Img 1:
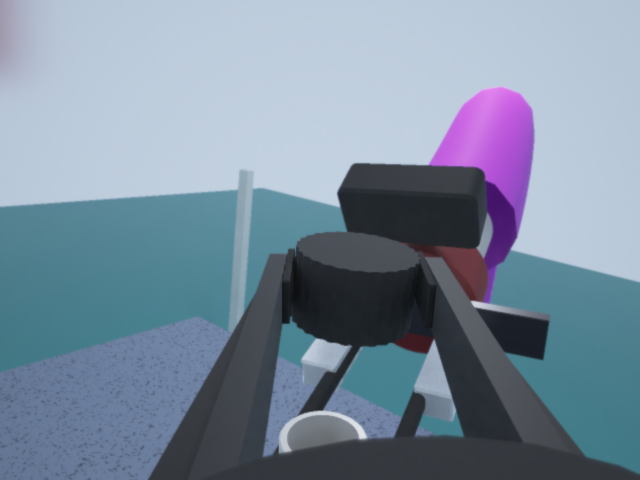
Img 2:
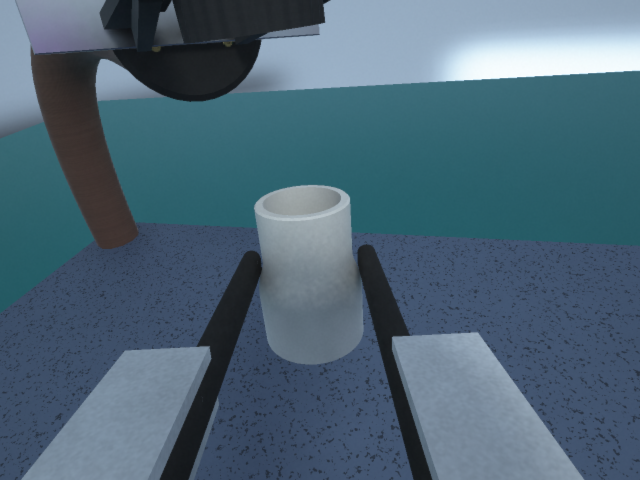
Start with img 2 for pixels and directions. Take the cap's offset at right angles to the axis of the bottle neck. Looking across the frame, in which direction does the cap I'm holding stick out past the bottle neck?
To the left.

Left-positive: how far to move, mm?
-7 mm

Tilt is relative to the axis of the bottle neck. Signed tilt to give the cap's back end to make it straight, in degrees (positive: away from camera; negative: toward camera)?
+4°

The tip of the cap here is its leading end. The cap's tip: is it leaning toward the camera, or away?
away

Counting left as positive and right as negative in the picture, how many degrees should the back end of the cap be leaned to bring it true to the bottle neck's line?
-3°

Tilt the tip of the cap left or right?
Left

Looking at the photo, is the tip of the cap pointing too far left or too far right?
It's pointing too far right.
